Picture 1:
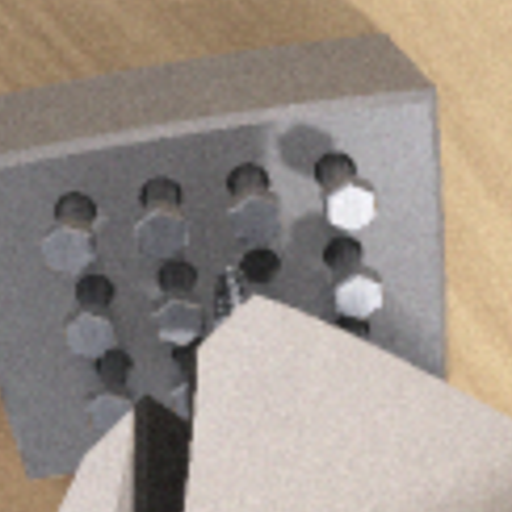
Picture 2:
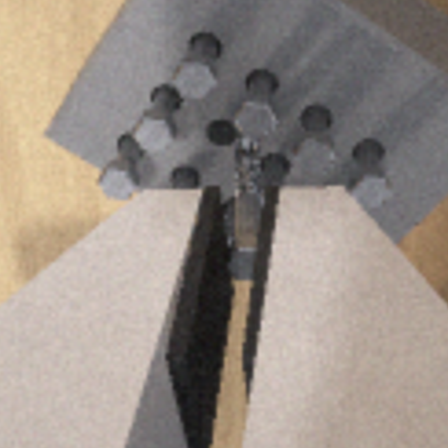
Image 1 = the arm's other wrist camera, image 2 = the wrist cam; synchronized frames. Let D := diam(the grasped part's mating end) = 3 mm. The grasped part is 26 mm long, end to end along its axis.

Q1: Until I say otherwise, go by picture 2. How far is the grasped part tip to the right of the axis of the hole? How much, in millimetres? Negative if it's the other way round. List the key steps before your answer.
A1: Tip at [246, 142], hole at [221, 132]
Gap along the axis ≈ 0.3 mm
Pushed straight in, it lands at [247, 140]
Its miss has a component of 26.4 px to the right
Scale that way ≈ 7.54 px/mm
Offset = 26.4 / 7.54 = 3.5 mm
=> 3.5
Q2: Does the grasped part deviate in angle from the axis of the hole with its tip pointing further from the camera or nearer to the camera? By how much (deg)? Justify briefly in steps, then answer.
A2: Tip at [246, 142]
20 mm back along its center line: [248, 234]
If it were straight, that would be at [229, 235]
The difference has a component of 3.8 px nearer to the camera
At about 6.79 px/mm, that's 3.8 / 6.79 = 0.6 mm
Its back end leans asin(0.6 / 20) = 2° that way, so its tip points further from the camera
=> 2 degrees further
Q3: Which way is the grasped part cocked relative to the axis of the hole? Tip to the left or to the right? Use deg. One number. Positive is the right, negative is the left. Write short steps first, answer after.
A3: Tip at [246, 142]
20 mm back along its center line: [248, 234]
If it were straight, that would be at [229, 235]
The difference has a component of 17.8 px to the right
At about 8.84 px/mm, that's 17.8 / 8.84 = 2.0 mm
Its back end leans asin(2.0 / 20) = 6° that way, so its tip points to the left
=> -6
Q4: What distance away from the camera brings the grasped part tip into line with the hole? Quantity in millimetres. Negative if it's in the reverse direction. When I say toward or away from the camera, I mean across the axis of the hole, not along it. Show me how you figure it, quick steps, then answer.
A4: Picture 2: tip at [246, 142], hole at [221, 132]
Picture 1: tip at [229, 280], hole at [260, 265]
Let g be the gap along the axis, d the offset away from picture 2's camera, and s the offset to the right in picture 2
s ≈ 3.5 mm
In picture 2 it looks 0.4 mm out along the axis: 0.54 g + 0.84 d - 0.02 s = 0.4
In picture 1 it looks 0.8 mm out along the axis: 0.46 g - 0.83 d + 0.31 s = 0.8
Solving: g = 0.2 mm, d = 0.4 mm
=> -0.4
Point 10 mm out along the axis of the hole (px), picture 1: [270, 312]
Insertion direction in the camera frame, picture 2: [0.03, -0.51, 0.86]
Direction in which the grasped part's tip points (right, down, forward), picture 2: [-0.08, -0.50, 0.86]
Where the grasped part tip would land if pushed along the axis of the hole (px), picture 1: [229, 278]
